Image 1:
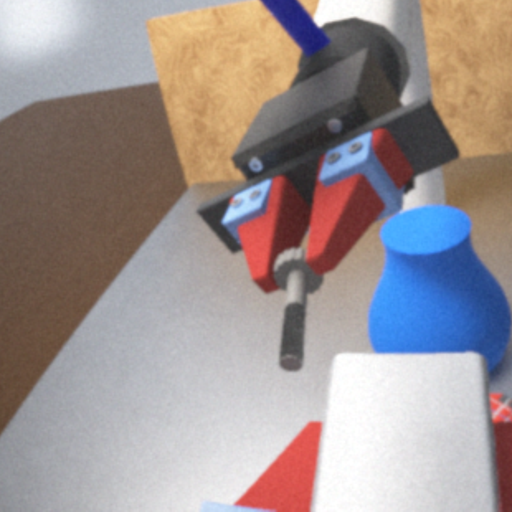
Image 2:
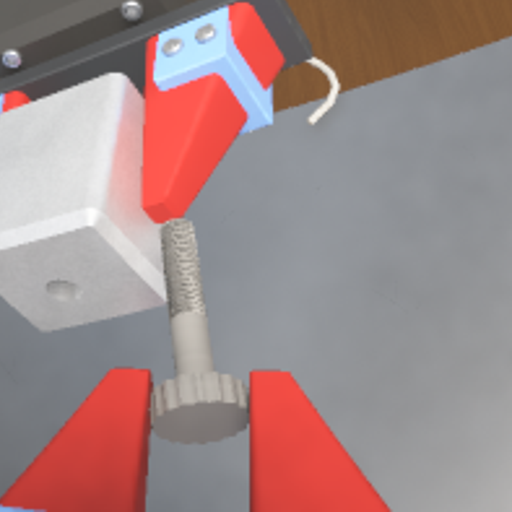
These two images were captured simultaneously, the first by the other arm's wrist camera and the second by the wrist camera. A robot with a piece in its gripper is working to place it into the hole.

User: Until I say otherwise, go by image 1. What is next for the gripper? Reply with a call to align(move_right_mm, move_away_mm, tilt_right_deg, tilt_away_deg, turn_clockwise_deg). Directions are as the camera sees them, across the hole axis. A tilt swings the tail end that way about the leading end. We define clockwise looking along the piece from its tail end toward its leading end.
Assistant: align(30.8, 3.4, 7, -5, 0)
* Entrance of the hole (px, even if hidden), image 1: (418, 390)
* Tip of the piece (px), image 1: (290, 364)
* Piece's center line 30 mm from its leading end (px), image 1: (297, 284)
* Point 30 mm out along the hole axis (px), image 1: (419, 303)
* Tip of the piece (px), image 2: (176, 229)
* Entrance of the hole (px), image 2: (63, 290)
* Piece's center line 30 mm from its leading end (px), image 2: (195, 377)
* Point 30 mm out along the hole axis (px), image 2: (38, 425)
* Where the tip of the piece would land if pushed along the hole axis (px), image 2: (176, 226)
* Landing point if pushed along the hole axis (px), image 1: (290, 366)
